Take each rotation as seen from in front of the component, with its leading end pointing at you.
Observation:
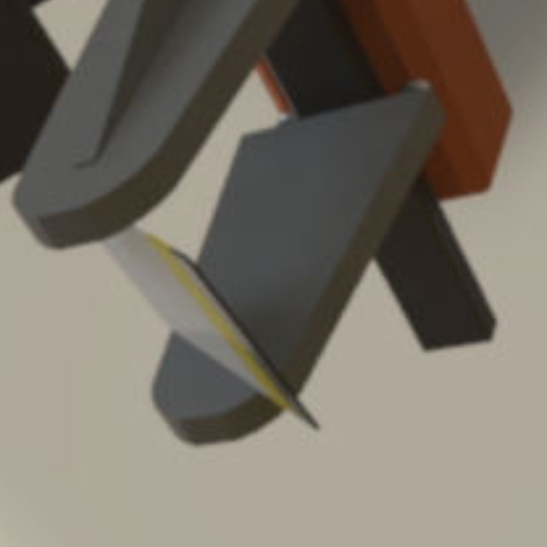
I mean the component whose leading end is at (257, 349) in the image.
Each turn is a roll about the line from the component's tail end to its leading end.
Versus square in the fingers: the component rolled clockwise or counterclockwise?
counterclockwise

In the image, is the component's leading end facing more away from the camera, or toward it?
toward

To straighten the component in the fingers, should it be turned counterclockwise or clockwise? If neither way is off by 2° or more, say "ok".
clockwise
